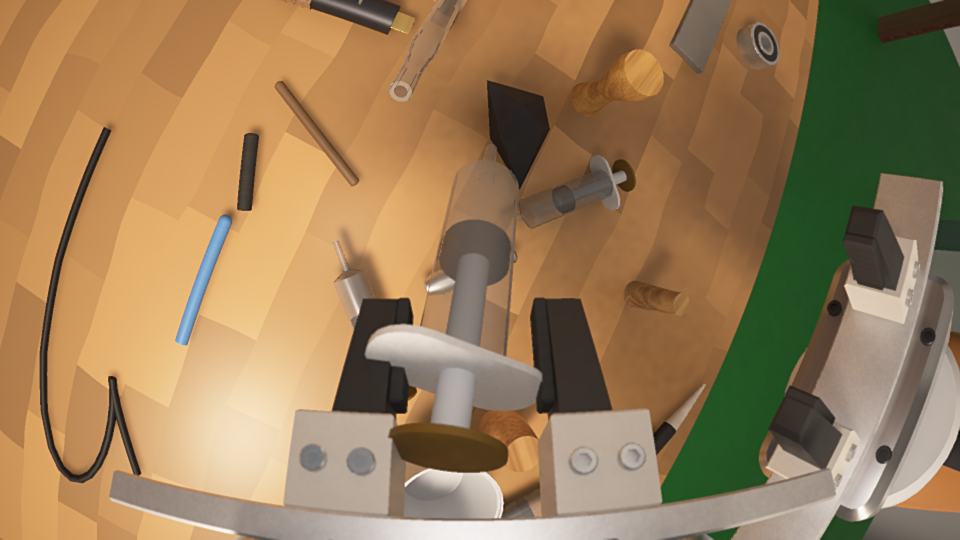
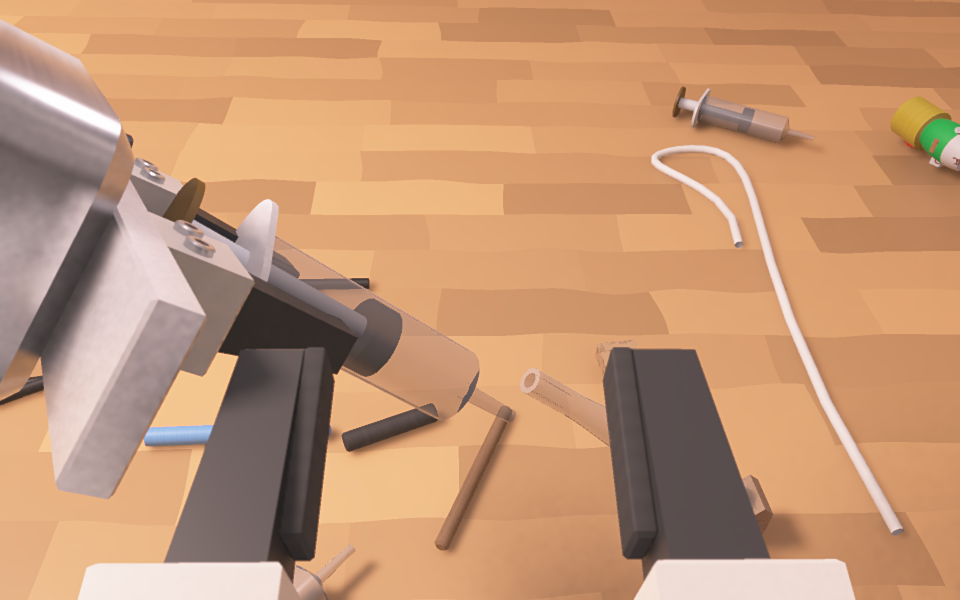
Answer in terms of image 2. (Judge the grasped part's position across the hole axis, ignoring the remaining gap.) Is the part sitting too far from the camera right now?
No
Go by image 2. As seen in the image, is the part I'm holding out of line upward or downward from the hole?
downward
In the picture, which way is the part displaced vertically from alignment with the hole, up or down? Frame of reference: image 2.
Down
